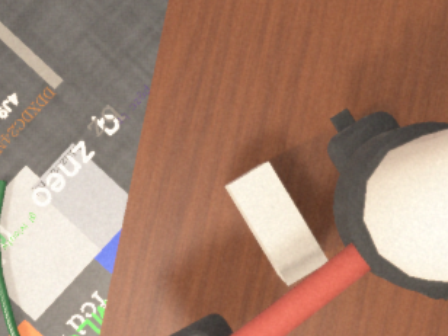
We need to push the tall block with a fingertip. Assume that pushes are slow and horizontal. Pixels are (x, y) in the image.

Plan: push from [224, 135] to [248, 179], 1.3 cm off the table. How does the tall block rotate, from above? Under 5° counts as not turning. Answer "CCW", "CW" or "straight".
straight
